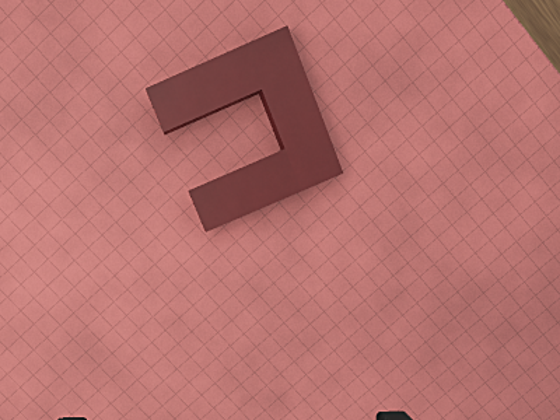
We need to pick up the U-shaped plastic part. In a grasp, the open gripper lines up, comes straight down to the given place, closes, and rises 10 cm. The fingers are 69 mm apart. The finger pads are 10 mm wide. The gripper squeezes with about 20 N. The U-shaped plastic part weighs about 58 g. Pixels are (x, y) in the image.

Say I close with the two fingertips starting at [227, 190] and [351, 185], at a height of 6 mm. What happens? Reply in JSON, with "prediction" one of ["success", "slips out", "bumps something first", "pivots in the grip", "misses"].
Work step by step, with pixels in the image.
Way in: a finger hits the U-shaped plastic part at [227, 200].
Answer: {"prediction": "bumps something first"}
